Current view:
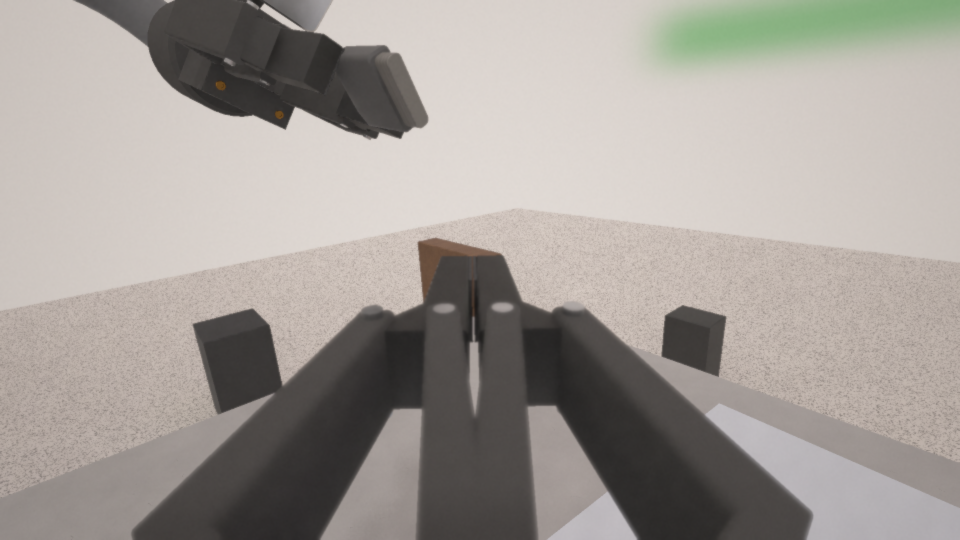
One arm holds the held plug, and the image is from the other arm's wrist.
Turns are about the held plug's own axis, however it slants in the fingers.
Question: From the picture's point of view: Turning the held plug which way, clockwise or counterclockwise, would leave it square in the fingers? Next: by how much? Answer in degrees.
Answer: counterclockwise, 31 degrees
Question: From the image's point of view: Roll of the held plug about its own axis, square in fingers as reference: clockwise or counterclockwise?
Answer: clockwise
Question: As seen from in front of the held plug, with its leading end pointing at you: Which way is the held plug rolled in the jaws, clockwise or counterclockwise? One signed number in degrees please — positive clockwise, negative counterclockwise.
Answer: 31
